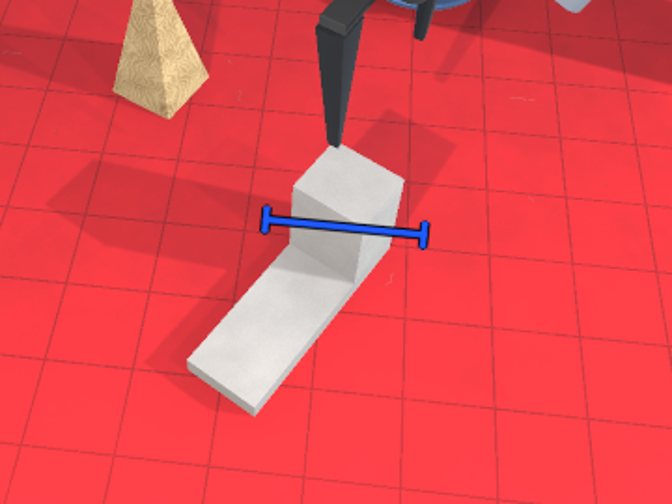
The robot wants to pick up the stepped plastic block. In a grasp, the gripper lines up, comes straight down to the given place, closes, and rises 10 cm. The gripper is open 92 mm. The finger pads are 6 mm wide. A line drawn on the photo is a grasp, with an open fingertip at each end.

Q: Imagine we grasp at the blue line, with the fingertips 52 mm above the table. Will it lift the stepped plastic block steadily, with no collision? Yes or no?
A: No
